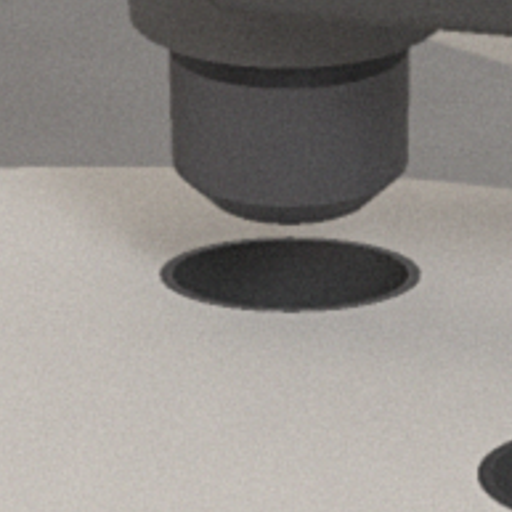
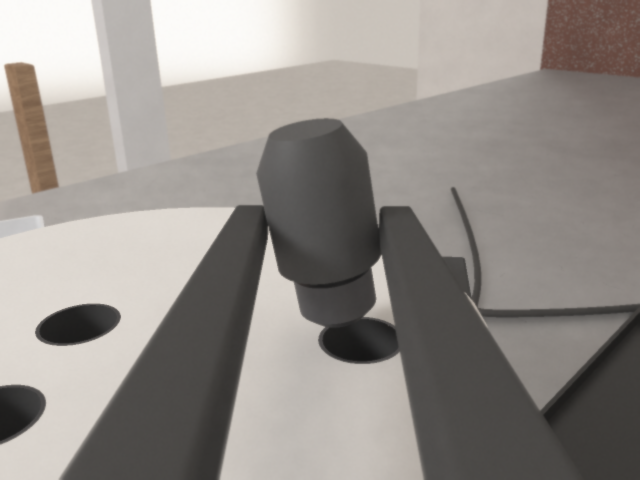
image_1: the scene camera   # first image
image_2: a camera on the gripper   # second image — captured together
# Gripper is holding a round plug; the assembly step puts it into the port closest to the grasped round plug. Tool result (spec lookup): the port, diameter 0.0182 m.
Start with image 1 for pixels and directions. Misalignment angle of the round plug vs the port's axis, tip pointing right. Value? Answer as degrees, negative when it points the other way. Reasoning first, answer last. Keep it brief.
Tip at (291, 191)
10 mm back along its center line: (289, 62)
If it were straight, that would be at (290, 56)
The difference has a component of 1.1 px left
At about 13.82 px/mm, that's 1.1 / 13.82 = 0.1 mm
Its top leans asin(0.1 / 10) = 1° that way, so its tip points right
Final answer: 1
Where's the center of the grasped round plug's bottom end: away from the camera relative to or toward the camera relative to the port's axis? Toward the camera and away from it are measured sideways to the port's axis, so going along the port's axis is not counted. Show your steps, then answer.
Image 1: tip at (291, 191), port at (290, 273)
Image 2: tip at (339, 312), port at (361, 339)
Let g be the gap along the axis, d the offset away from image 1's camera, and s the offset to the right in image 1
s ≈ 0.1 mm
In image 1 it looks 6.0 mm out along the axis: 0.96 g + 0.28 d = 6.0
In image 2 it looks -4.9 mm across the axis (right is positive): 0.97 d + 0.25 s = -4.9
Solving: g = 7.7 mm, d = -5.1 mm
Final answer: Toward
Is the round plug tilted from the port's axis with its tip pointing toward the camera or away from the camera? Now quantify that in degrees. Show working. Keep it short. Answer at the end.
Tip at (291, 191)
10 mm back along its center line: (289, 62)
If it were straight, that would be at (290, 56)
The difference has a component of 4.5 px toward the camera
At about 3.01 px/mm, that's 4.5 / 3.01 = 1.5 mm
Its top leans asin(1.5 / 10) = 9° that way, so its tip points away from the camera
Final answer: Away, 9 degrees
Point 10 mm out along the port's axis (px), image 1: (289, 145)
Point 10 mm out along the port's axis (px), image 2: (361, 301)
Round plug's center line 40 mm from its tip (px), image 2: (307, 142)
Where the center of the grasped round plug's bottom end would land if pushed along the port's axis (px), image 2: (340, 341)
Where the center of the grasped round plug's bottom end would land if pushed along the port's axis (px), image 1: (291, 292)
